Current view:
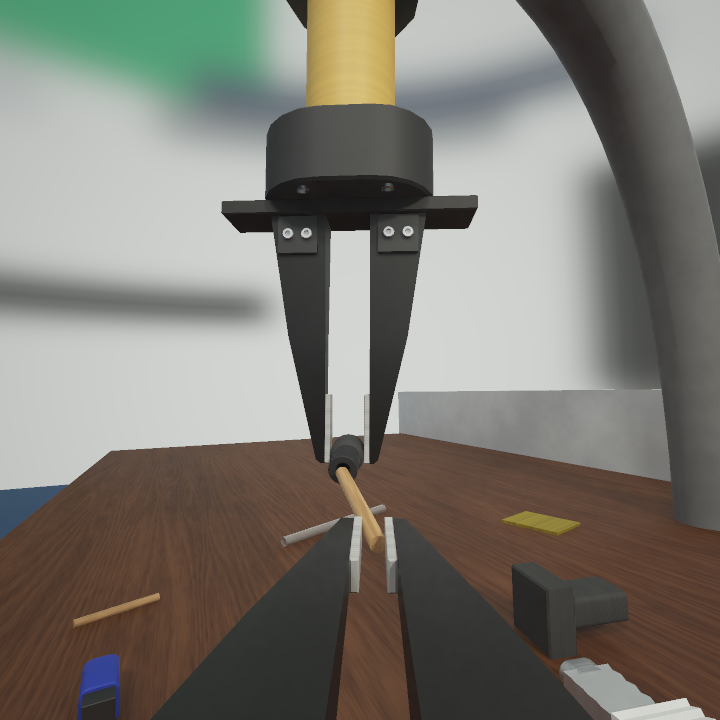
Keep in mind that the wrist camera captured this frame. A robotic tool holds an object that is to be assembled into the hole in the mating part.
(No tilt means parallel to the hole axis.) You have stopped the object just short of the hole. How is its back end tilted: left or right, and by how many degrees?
Right, 17.2°
